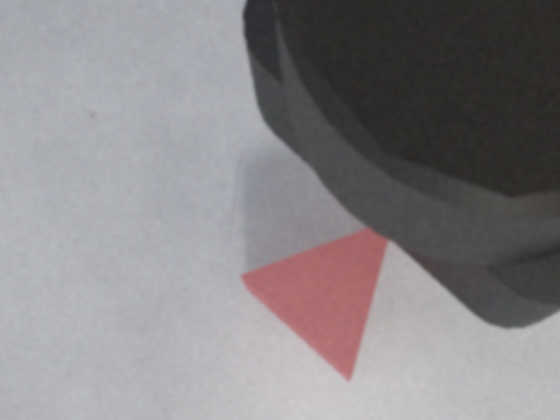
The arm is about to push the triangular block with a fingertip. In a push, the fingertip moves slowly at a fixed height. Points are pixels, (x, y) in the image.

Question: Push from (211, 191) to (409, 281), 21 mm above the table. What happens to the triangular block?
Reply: It slides, and turns clockwise by about 35° (seen from above).
